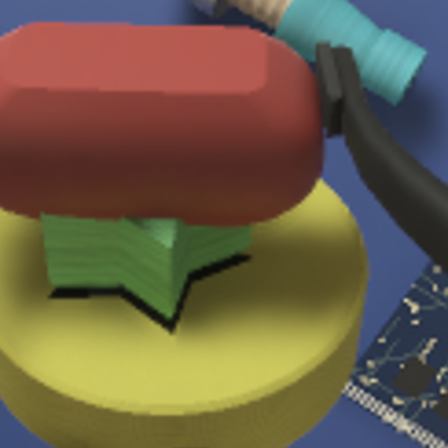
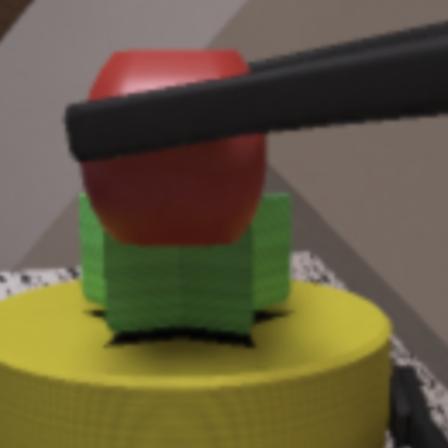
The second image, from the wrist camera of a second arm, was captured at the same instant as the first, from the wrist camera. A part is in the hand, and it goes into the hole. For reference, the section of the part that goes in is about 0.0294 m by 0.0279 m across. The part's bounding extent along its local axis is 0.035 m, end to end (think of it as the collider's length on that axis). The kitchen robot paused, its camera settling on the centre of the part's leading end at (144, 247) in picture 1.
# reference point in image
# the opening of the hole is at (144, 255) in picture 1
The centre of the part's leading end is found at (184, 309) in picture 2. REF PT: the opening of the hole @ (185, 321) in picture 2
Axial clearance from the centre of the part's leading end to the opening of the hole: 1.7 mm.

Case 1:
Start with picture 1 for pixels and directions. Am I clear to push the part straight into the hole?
Yes. It's lined up and straight, so slide it straight in.
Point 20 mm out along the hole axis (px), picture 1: (140, 154)
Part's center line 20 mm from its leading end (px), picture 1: (139, 144)
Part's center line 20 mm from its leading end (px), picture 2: (182, 162)
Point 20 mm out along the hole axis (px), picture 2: (184, 174)
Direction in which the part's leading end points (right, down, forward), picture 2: [0.00, 0.99, 0.12]
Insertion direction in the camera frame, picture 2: [0.00, 0.99, 0.11]
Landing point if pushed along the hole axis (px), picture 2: (184, 321)
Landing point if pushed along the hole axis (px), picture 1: (144, 255)
